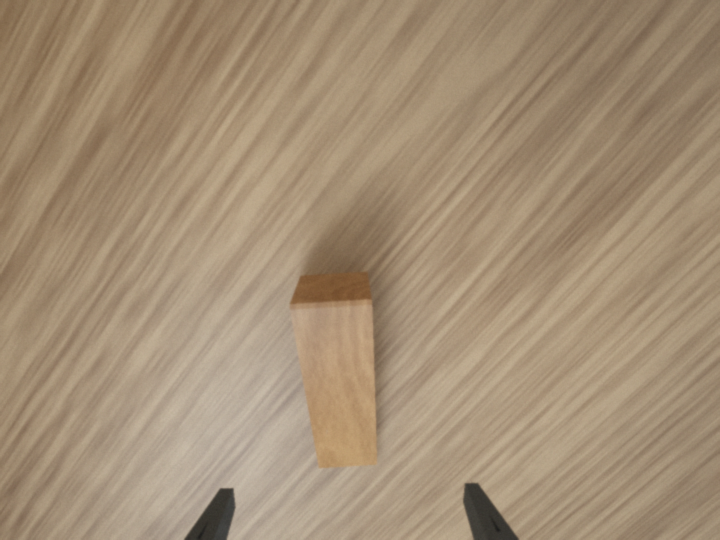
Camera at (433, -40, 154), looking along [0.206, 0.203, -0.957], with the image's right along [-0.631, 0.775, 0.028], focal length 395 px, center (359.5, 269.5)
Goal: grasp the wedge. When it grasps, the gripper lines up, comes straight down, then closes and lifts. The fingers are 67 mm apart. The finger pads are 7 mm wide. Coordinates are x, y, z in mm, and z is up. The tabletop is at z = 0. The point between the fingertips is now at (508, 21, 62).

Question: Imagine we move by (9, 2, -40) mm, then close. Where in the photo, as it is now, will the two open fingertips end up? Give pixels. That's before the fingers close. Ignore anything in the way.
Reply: (253, 430) and (423, 427)

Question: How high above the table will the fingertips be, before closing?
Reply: 22 mm

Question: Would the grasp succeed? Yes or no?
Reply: No

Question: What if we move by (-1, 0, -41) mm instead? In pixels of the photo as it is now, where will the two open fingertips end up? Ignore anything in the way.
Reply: (265, 407) and (437, 404)

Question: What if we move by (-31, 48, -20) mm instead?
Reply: (418, 460) and (608, 456)
